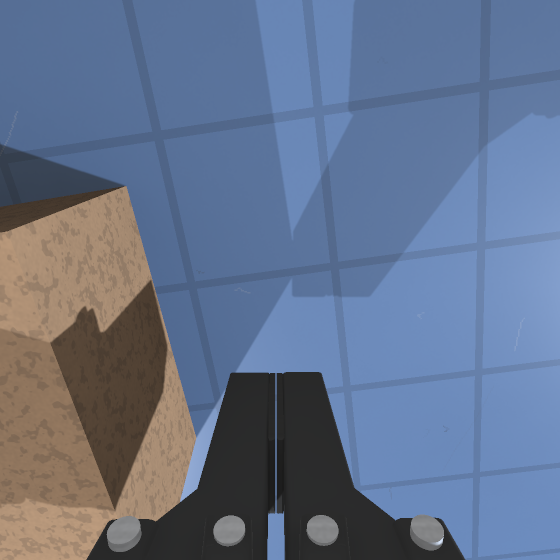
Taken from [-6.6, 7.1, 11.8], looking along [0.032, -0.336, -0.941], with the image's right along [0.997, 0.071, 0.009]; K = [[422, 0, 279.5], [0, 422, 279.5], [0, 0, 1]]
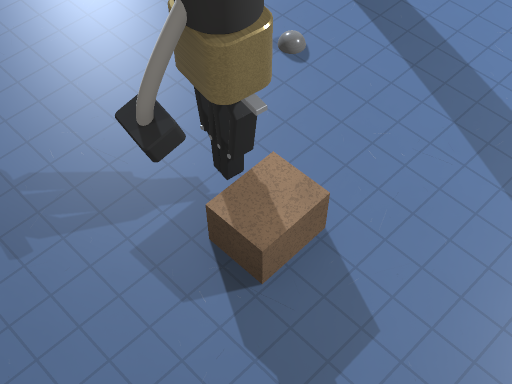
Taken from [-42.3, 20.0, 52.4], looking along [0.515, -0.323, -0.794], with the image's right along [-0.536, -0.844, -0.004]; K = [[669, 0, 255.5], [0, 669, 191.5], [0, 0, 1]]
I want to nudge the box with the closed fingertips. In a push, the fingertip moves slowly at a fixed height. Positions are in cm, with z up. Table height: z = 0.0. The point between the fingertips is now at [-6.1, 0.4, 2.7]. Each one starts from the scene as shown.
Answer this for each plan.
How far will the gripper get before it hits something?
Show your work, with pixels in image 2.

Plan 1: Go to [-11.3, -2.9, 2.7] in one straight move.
Path of the gripper's tip: [228, 168] to [287, 189]
Height above the table: 2.7 cm to 2.7 cm
After 1.8 cm, a finger hits the box at [262, 160].
Answer: About 1.8 cm

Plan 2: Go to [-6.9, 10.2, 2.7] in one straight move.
Path of the gripper's tip: [228, 168] to [140, 218]
Height above the table: 2.7 cm to 2.7 cm
Nothing is in the way.
Answer: All the way

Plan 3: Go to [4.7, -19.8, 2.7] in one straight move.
Path of the gripper's tip: [228, 168] to [331, 33]
Height above the table: 2.7 cm to 2.7 cm
Nothing is in the way.
Answer: All the way
